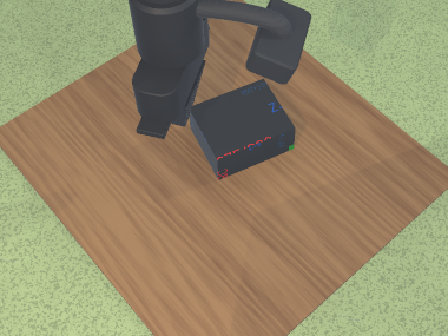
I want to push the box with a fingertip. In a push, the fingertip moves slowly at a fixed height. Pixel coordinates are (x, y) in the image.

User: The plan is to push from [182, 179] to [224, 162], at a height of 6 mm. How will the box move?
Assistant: It slides, and turns counterclockwise by about 15° (seen from above).
